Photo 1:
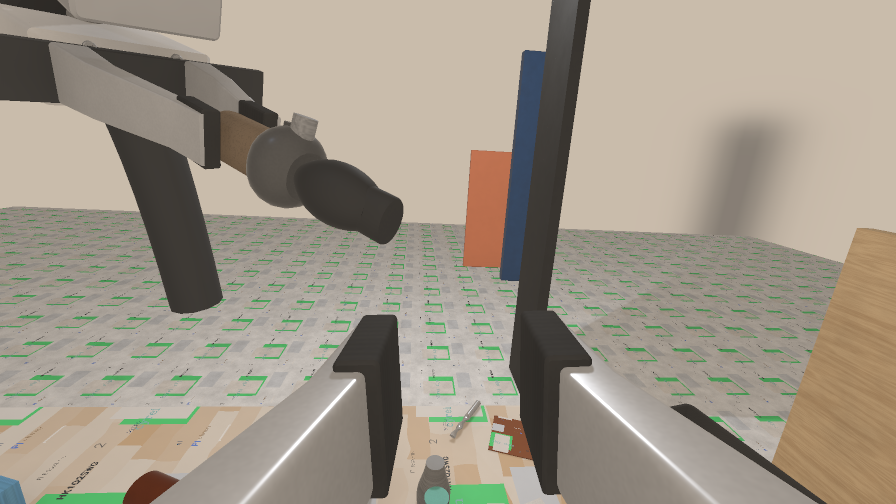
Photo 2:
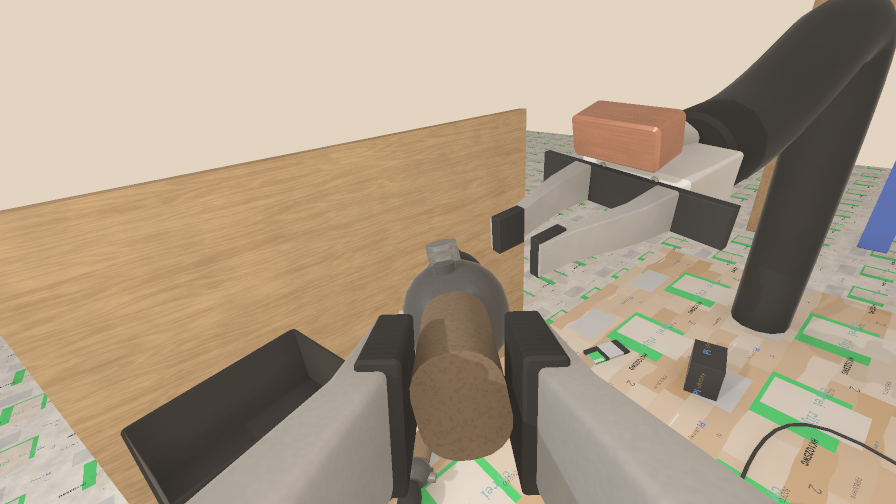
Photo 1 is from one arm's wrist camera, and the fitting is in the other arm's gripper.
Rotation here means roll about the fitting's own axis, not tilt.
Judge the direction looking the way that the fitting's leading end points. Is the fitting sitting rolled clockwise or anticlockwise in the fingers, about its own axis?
Anticlockwise
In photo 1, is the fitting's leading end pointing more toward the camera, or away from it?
Toward
